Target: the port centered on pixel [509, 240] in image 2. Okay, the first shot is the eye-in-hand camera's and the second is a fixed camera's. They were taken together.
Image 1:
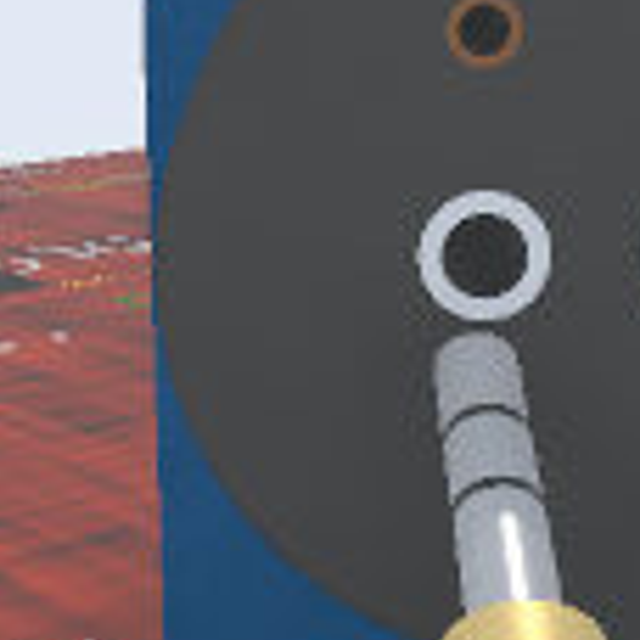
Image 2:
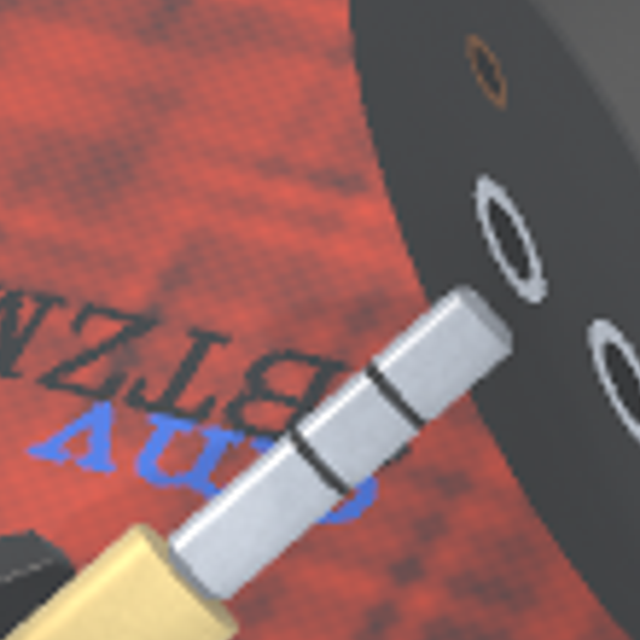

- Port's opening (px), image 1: (484, 256)
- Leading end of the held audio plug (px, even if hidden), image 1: (474, 357)
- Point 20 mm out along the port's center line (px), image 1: (516, 317)
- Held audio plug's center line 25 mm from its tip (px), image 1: (512, 600)
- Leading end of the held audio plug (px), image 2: (492, 311)
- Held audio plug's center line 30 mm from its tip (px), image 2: (188, 577)
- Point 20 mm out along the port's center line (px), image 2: (266, 350)
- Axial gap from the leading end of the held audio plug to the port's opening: 0.17 cm
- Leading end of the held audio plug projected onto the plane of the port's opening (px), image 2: (512, 302)
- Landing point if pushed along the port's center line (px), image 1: (471, 351)
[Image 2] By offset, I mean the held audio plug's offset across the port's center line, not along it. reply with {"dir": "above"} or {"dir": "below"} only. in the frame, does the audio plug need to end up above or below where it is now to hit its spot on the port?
{"dir": "above"}
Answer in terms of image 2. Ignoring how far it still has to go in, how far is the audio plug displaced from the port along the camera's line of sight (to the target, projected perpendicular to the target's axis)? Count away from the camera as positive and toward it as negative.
+6.3 mm
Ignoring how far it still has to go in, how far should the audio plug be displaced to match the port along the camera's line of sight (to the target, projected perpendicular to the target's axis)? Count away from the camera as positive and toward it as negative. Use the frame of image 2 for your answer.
-6.3 mm
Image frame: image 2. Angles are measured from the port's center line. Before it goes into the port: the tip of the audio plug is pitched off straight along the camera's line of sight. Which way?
Toward the lens
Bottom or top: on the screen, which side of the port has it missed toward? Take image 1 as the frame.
bottom
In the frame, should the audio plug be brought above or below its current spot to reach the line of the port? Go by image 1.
Above
